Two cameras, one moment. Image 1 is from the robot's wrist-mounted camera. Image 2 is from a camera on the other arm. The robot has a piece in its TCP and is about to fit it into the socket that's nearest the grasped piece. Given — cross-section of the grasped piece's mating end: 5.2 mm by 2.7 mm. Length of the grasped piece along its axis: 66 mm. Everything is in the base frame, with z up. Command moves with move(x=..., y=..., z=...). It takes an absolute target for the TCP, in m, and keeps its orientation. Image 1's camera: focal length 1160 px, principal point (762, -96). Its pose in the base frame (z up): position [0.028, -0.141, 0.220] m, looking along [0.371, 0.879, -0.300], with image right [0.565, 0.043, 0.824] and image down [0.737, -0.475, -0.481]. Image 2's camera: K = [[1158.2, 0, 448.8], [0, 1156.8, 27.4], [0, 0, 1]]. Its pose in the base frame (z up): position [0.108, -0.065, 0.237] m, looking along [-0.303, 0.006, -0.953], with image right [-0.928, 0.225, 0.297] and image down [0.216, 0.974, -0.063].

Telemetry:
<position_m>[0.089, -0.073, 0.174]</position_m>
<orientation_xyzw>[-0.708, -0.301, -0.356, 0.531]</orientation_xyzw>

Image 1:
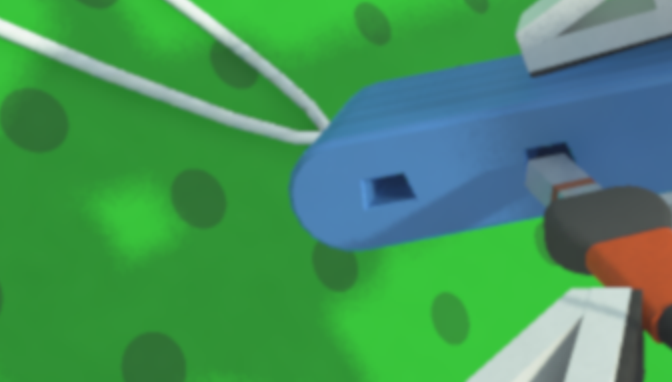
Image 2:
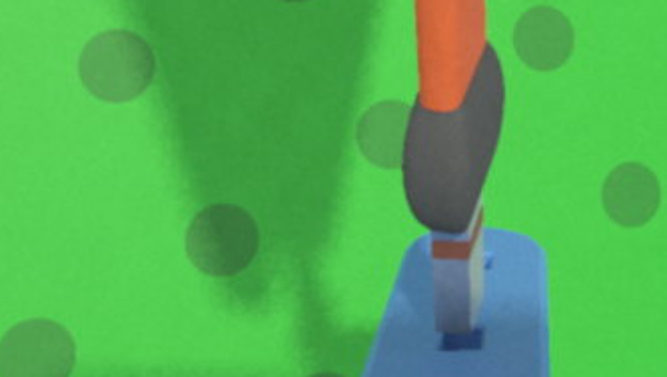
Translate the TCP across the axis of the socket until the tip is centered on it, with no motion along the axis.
move(x=0.089, y=-0.073, z=0.174)
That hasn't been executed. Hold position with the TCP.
move(x=0.089, y=-0.073, z=0.174)
